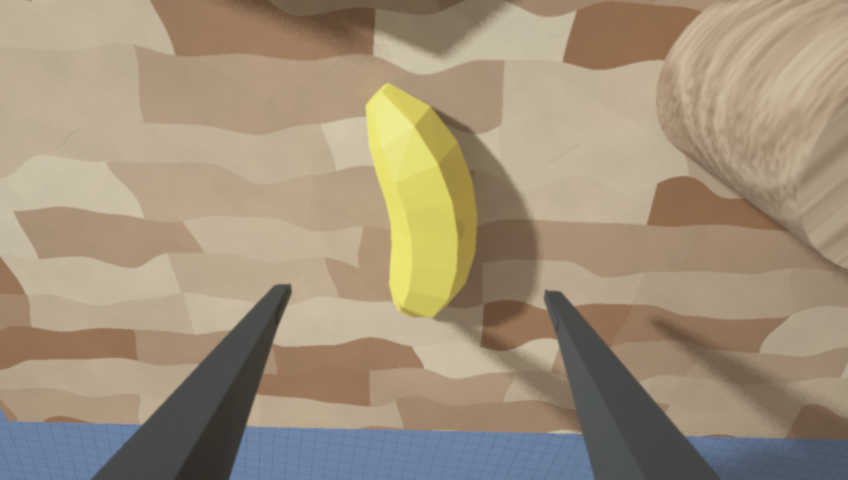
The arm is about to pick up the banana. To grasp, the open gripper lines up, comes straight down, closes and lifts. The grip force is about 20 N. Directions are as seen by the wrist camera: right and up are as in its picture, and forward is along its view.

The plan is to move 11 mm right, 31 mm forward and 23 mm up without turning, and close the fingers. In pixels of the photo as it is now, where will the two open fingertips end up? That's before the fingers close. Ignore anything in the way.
(336, 226) and (551, 231)

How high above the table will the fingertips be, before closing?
11 mm

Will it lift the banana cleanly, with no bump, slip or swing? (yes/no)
yes

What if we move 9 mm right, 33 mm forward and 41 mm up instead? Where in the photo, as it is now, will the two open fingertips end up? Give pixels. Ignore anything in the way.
(333, 186) and (546, 191)

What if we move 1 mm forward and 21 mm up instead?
(292, 229) and (543, 235)
